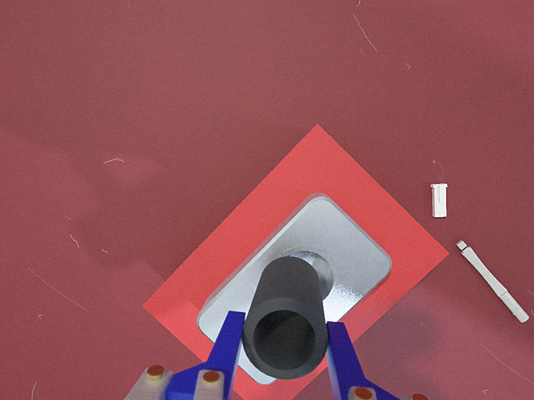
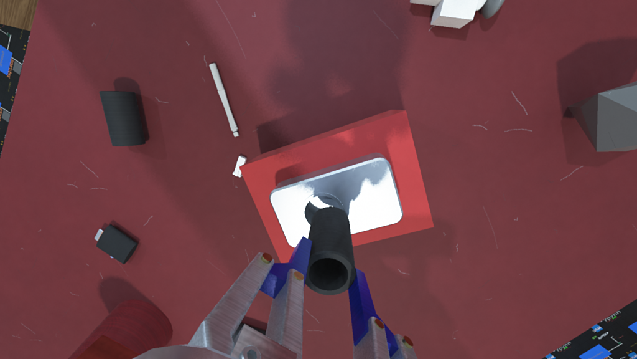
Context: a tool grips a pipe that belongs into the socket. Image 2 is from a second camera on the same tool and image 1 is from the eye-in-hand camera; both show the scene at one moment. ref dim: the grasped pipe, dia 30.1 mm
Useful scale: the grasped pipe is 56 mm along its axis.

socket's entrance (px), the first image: (304, 279)
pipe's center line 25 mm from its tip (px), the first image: (287, 305)
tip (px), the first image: (289, 286)

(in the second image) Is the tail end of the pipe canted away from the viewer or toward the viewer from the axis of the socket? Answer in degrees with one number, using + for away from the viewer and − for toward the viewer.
1

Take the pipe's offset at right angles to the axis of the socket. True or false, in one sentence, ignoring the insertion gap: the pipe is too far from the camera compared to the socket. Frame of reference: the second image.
True, it is too far from the camera.

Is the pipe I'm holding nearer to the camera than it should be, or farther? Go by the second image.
It's farther than it should be.
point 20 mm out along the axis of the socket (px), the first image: (306, 293)
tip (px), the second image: (330, 224)
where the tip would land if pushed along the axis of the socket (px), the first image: (289, 278)

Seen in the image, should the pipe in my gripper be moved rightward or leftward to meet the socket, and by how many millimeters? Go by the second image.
Leftward, 7 mm

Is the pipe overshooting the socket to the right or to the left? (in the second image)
right
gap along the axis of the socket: 11 mm

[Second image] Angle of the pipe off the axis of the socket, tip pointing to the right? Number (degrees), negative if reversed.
-2
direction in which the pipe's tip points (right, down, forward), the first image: [0.09, -0.11, 0.99]
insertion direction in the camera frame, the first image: [0.05, -0.12, 0.99]
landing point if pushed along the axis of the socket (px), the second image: (331, 217)
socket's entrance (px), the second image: (322, 213)
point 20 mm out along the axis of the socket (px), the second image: (320, 225)
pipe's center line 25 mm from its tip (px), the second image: (329, 242)

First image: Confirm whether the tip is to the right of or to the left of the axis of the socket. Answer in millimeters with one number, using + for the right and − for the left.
-8
